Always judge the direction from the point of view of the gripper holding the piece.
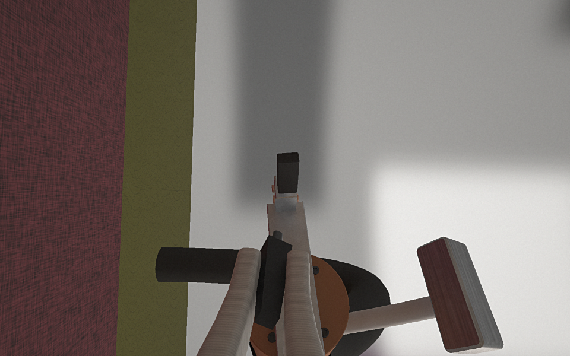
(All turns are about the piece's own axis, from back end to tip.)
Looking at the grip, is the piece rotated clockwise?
yes

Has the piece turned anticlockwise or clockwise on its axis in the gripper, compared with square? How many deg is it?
24.4 deg clockwise
